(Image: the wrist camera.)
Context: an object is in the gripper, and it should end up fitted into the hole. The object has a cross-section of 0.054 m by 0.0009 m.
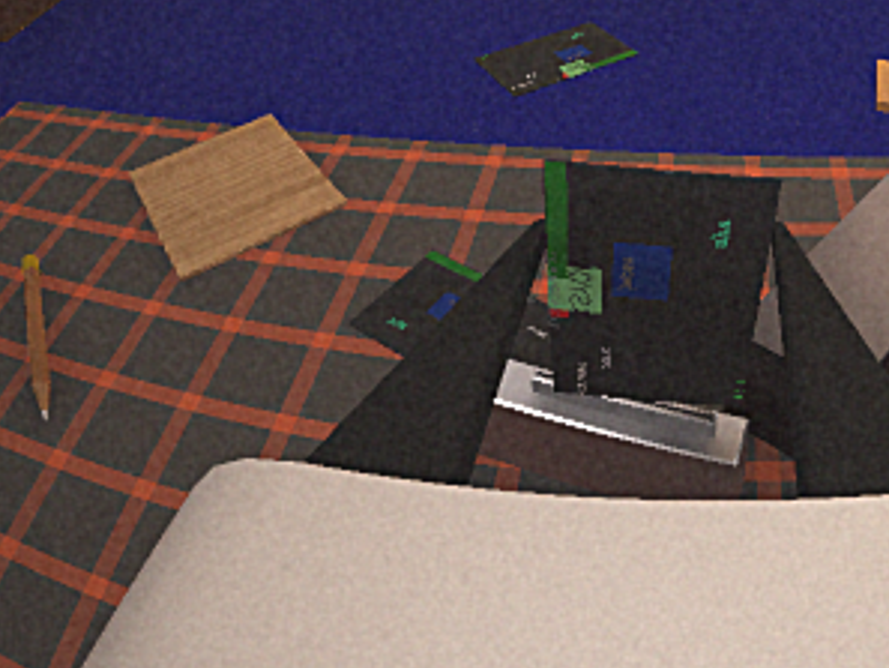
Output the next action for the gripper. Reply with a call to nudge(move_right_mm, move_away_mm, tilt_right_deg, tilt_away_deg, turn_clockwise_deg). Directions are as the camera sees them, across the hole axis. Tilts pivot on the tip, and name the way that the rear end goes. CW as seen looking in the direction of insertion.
nudge(-7.2, 4.2, -4, 1, 14)
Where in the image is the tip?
(646, 400)
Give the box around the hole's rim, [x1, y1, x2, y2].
[537, 371, 710, 419]
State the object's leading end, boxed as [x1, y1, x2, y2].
[558, 390, 735, 407]
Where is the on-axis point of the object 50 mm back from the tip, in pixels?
(654, 282)
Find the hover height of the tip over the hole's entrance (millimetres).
2.9 mm
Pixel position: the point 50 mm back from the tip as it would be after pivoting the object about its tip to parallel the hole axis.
(642, 279)
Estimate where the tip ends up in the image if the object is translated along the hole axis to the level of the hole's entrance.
(646, 406)
